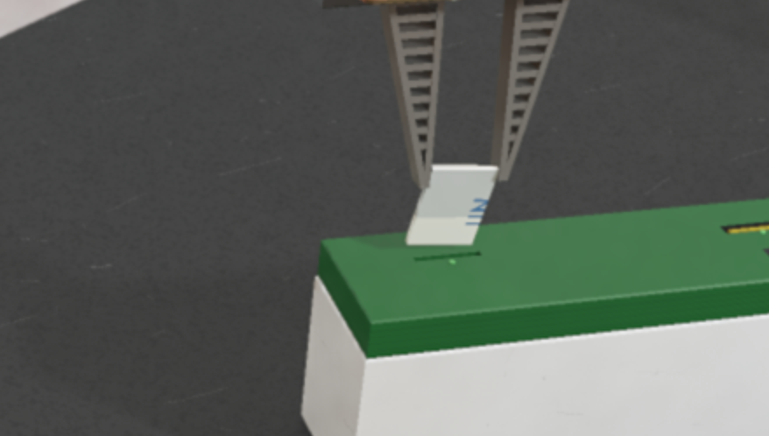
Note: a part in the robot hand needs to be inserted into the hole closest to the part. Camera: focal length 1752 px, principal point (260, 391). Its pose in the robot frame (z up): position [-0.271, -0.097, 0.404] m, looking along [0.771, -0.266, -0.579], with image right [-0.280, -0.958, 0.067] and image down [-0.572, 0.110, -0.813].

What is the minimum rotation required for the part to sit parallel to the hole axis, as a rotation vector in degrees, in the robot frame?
[-6, 10, 0]
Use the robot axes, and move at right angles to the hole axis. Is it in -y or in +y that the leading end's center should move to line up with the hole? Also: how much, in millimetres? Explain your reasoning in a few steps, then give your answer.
Move right ≈ 3.7 mm, along [-0.43, -0.90, 0.00]
Move away from the camera ≈ -1.1 mm, along [0.90, -0.43, 0.00]
y: 3.7 × -0.9 + -1.1 × -0.43 = -2.9 mm
Final answer: -y, 2.9 mm
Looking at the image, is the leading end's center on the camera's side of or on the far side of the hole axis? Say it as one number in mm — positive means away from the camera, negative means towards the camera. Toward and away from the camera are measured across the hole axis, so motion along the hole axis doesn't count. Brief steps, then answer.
Leading end at (438, 242), hole at (447, 256)
Gap along the axis ≈ 4.3 mm
Pushed straight in, it lands at (437, 253)
Its miss has a component of 1.7 px away from the camera
Scale that way ≈ 1.48 px/mm
Offset = 1.7 / 1.48 = 1.1 mm
Final answer: 1.1
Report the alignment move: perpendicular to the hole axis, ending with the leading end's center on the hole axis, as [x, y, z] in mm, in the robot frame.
[-2.6, -2.9, 0.0]
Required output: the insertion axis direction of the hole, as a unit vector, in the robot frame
[0.00, 0.00, -1.00]
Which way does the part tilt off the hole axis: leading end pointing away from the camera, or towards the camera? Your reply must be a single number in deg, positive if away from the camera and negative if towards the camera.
6
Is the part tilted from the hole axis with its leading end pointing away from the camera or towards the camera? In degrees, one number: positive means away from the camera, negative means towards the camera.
6
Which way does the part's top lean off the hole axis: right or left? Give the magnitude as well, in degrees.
right, 9 degrees
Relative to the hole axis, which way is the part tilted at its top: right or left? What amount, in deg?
right, 9 degrees
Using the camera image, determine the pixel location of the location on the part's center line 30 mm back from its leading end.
(463, 172)
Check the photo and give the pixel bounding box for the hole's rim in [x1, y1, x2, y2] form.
[413, 251, 482, 261]
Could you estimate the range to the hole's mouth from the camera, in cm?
60.2 cm
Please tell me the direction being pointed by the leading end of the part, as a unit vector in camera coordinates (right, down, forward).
[-0.21, 0.71, 0.67]
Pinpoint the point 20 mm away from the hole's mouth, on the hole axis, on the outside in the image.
(455, 205)
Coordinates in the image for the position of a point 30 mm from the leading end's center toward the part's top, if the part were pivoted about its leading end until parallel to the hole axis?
(450, 164)
